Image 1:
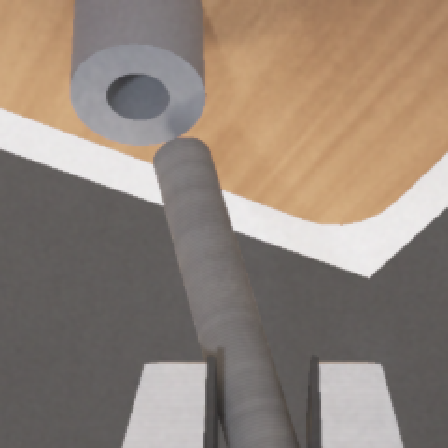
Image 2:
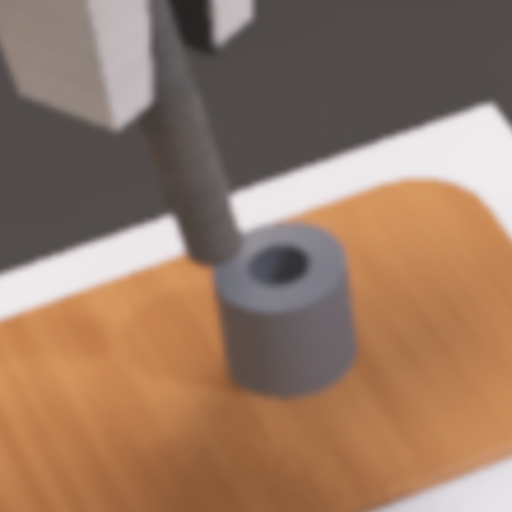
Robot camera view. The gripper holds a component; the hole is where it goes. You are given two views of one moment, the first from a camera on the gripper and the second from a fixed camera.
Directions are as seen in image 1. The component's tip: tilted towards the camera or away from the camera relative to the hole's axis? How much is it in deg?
3° away

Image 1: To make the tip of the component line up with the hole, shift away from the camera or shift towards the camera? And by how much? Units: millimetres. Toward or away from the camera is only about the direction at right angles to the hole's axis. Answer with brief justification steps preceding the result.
Image 1: tip at [180, 155], hole at [138, 97]
Image 2: tip at [214, 246], hole at [278, 265]
Let g be the gap along the axis, d the offset away from image 1's camera, and s the offset to the right in image 1
s ≈ 3.8 mm
In image 1 it looks 4.9 mm out along the axis: 0.7 g + 0.71 d - 0.02 s = 4.9
In image 2 it looks -5.4 mm across the axis (right is positive): -0.69 d - 0.72 s = -5.4
Solving: g = 3.2 mm, d = 3.9 mm
So: 3.9 mm towards

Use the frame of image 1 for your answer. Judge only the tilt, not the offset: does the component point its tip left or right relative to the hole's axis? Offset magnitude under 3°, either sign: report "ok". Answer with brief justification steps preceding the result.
Tip at [180, 155]
30 mm back along its center line: [257, 427]
If it were straight, that would be at [184, 443]
The difference has a component of 72.5 px right
At about 12.69 px/mm, that's 72.5 / 12.69 = 5.7 mm
Its tail end leans asin(5.7 / 30) = 11° that way, so its tip points left
So: Left
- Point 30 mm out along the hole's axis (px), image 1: [134, 383]
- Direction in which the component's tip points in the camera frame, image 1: [-0.24, -0.84, 0.49]
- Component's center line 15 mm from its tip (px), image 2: [178, 139]
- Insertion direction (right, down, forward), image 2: [0.04, 0.77, 0.64]
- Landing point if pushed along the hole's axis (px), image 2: [218, 273]
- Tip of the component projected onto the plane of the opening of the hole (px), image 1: [180, 129]

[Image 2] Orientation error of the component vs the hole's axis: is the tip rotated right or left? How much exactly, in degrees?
6° right

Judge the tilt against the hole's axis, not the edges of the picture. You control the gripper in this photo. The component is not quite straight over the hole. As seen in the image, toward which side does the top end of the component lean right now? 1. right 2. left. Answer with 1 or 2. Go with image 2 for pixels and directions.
2
